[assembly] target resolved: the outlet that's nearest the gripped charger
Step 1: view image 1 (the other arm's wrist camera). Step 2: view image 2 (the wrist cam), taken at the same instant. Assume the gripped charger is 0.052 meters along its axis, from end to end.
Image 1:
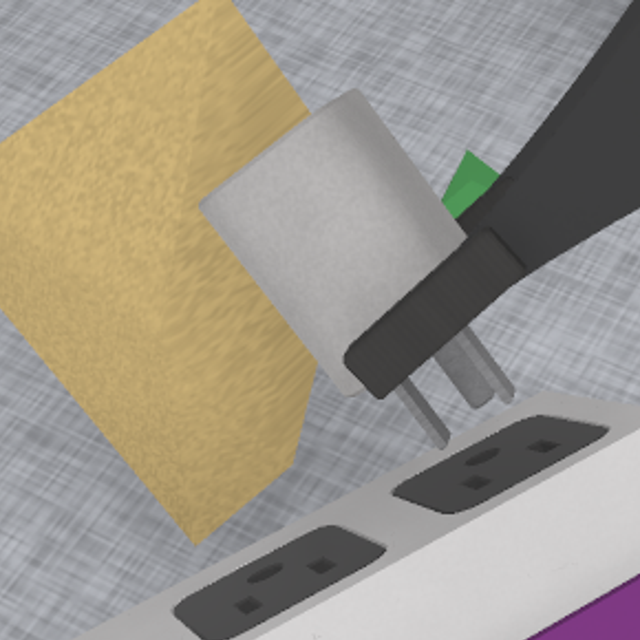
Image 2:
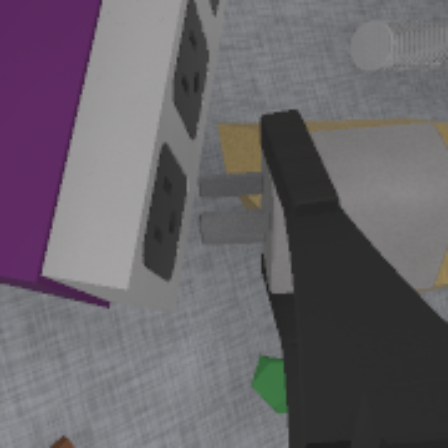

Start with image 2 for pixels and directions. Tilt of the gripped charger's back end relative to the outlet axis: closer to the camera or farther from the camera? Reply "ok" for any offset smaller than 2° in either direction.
farther
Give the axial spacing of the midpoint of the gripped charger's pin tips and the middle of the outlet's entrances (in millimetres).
8.8
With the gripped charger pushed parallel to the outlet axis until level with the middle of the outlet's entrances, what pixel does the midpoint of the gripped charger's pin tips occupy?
(166, 215)
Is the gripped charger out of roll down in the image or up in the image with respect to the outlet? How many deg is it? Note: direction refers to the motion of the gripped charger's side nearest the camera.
30° up
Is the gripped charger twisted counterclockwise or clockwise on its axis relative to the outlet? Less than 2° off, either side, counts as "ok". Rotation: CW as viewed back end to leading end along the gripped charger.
clockwise
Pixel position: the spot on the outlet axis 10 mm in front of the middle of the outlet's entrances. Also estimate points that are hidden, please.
(206, 220)
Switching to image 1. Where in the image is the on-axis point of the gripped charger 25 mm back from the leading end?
(386, 285)
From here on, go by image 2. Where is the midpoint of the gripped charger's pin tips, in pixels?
(200, 219)
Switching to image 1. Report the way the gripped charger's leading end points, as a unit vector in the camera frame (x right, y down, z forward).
[0.59, 0.77, 0.23]
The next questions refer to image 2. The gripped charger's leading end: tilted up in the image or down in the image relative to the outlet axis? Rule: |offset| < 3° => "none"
down
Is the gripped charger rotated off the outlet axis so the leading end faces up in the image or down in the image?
down
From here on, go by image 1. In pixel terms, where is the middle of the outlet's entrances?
(496, 460)
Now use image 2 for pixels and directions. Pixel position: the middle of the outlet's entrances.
(167, 216)
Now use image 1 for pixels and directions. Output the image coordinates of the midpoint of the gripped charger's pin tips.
(481, 411)
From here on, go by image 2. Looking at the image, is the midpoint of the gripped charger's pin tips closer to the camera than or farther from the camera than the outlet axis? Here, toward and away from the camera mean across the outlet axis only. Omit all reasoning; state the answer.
closer
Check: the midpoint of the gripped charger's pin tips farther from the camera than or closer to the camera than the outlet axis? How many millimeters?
1.6 mm closer
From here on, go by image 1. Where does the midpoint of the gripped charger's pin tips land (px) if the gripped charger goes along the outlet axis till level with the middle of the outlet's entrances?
(502, 460)
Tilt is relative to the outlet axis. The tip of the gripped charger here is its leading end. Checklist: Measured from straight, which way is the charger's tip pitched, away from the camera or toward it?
The tip is pitched 3° toward the camera.
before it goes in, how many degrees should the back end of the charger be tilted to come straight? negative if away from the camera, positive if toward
+3°
